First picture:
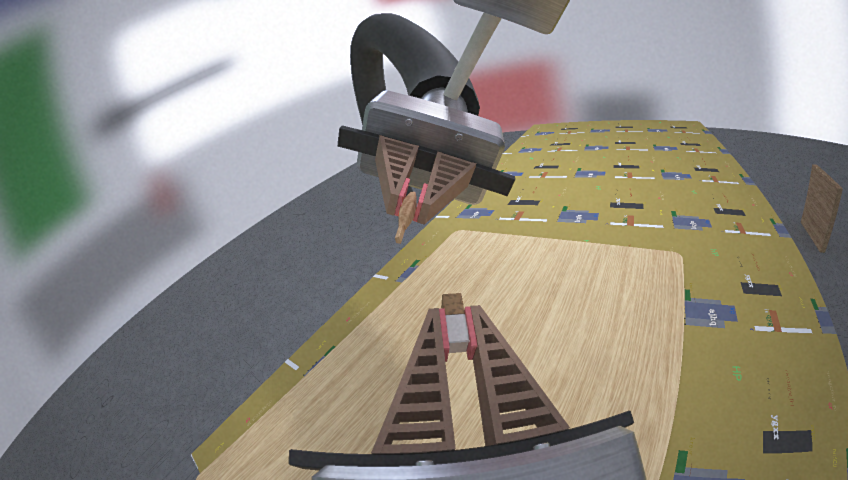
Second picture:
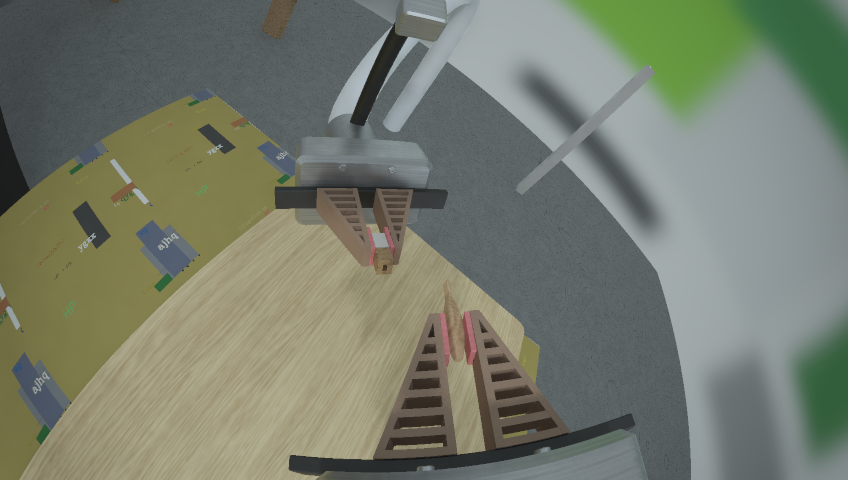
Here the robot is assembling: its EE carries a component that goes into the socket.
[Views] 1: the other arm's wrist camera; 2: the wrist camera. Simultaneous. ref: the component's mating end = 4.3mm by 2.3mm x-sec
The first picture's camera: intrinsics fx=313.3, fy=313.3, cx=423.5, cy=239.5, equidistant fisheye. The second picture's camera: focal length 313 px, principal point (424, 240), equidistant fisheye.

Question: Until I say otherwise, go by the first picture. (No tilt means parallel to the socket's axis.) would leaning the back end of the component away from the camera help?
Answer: no
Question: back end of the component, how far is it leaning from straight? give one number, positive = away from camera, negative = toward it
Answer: +5°
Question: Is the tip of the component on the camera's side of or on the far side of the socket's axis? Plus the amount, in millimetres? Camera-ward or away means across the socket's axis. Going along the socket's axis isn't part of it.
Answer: 15.1 mm to the camera's side
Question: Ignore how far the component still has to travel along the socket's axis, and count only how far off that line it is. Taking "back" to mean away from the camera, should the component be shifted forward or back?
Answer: back
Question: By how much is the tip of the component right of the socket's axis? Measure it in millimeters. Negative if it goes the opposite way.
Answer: -21.8
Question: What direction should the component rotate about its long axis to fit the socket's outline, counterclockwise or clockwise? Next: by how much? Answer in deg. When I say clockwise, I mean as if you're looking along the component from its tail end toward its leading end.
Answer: Can't tell exactly from this view: somewhere between 4 degrees clockwise and 36 degrees counterclockwise. A closer look or another angle would help.
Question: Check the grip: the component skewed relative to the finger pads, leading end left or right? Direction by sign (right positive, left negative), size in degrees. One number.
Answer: 0
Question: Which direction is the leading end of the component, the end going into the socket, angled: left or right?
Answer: left
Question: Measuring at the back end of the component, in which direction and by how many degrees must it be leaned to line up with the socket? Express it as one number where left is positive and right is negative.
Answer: +12°
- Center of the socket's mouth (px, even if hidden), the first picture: (450, 299)
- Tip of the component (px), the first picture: (397, 240)
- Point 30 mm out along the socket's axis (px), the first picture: (443, 251)
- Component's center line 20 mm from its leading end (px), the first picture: (406, 215)
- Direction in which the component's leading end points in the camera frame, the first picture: [-0.15, 0.64, -0.75]
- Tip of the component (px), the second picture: (446, 282)
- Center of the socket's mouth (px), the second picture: (385, 268)
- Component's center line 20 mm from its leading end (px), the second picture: (452, 317)
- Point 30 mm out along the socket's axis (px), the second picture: (399, 312)
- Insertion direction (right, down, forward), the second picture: [-0.30, -0.65, 0.70]
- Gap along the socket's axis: 25.6 mm
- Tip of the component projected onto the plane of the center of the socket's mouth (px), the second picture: (429, 247)
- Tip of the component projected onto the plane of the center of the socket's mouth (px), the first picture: (398, 283)
